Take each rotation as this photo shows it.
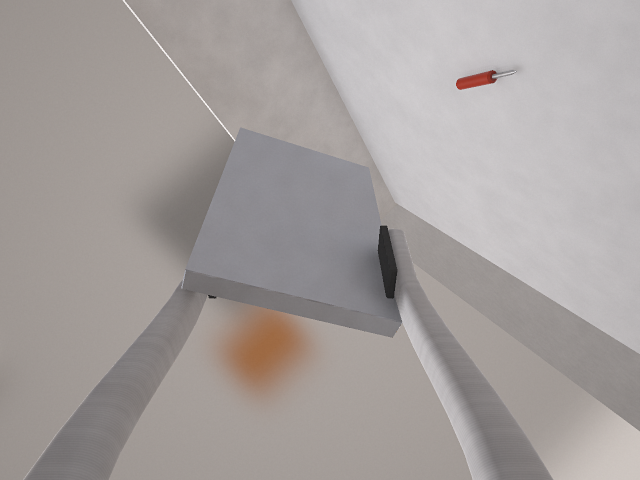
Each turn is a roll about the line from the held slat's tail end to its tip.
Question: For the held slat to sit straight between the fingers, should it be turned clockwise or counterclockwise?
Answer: Counterclockwise

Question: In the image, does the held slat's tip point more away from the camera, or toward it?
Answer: Away

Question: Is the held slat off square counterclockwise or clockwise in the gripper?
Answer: Clockwise
